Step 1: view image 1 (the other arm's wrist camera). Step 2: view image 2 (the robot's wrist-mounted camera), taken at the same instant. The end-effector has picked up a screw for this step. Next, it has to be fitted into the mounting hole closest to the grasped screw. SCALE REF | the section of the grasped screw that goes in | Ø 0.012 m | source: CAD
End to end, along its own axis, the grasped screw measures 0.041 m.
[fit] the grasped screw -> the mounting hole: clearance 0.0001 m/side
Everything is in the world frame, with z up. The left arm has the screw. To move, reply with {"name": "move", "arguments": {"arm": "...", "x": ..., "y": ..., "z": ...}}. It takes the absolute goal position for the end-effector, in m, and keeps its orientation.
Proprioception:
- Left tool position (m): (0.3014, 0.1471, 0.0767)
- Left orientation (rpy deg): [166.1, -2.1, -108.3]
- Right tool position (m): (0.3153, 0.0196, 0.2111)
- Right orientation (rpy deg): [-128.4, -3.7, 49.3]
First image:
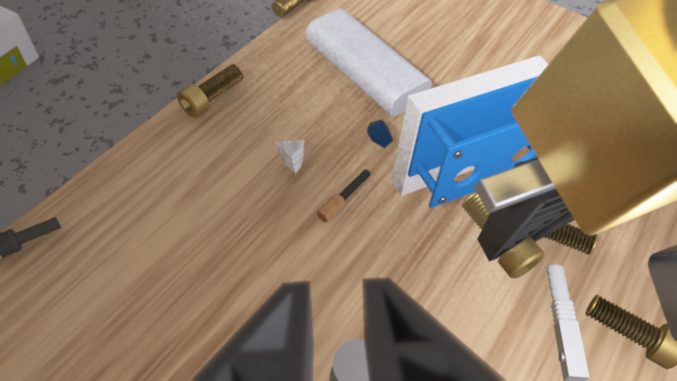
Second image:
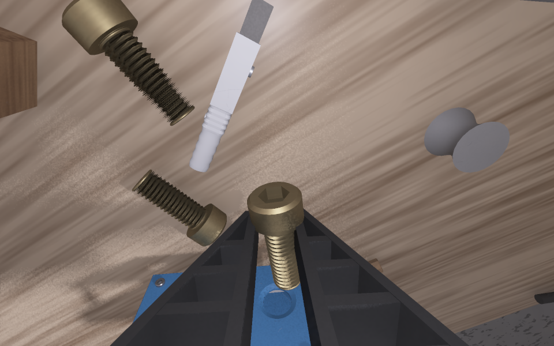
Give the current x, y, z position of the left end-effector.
(0.3014, 0.1471, 0.0767)
